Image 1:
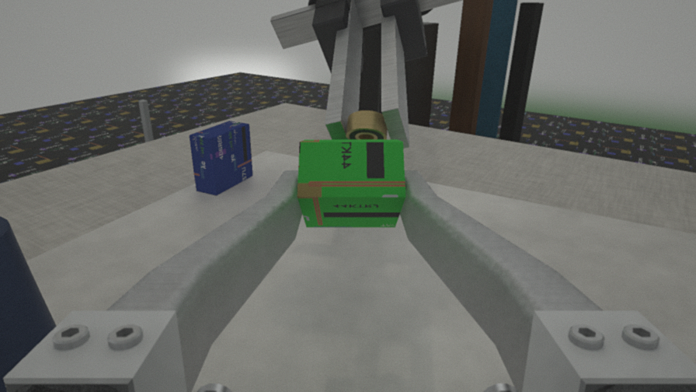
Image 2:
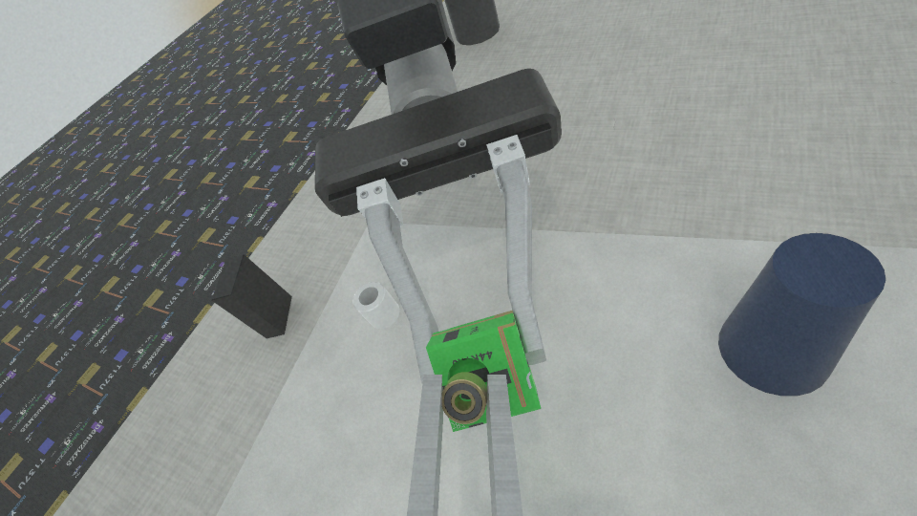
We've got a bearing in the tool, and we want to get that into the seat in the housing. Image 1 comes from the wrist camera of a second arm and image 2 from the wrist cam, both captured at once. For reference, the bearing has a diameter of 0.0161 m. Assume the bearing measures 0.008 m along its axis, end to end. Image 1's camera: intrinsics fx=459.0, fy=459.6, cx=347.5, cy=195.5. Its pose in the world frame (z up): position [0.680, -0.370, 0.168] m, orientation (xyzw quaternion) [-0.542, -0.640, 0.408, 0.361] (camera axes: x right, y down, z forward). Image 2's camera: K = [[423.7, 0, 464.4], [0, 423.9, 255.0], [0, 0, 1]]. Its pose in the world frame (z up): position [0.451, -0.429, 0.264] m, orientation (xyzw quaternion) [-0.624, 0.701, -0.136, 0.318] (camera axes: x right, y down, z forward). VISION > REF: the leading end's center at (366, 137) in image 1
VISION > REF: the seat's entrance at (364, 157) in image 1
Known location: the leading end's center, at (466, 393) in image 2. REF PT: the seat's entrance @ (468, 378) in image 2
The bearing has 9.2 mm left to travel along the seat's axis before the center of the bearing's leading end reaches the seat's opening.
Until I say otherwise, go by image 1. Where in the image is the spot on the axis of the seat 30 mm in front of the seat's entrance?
(363, 89)
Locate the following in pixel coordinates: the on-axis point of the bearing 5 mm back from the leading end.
(367, 125)
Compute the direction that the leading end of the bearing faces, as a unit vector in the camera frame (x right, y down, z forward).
[-0.09, 0.95, -0.30]
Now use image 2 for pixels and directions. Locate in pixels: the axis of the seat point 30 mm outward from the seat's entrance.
(463, 415)
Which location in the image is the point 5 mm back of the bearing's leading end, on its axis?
(464, 399)
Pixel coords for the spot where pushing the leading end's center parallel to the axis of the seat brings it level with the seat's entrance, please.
(468, 383)
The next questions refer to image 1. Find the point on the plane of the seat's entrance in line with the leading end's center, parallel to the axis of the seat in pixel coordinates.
(366, 158)
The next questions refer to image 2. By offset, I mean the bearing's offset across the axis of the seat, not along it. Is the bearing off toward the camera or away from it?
away
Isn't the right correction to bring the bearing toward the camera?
Yes
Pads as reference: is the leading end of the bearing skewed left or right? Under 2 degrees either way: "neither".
Right
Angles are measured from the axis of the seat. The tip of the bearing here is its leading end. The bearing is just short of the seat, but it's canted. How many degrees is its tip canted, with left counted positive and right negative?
-6°
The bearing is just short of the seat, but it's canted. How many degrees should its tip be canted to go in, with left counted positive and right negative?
+6°
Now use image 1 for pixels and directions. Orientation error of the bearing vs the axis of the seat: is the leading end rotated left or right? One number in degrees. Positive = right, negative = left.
-5
